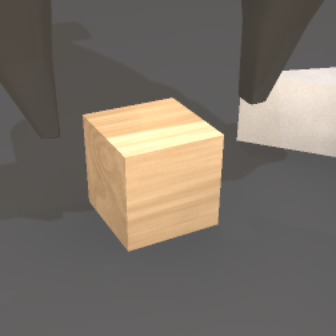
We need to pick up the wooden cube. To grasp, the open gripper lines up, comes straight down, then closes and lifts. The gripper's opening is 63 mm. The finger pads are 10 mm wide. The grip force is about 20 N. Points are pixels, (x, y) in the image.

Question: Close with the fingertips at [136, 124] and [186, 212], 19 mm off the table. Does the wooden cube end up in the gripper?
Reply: Yes.
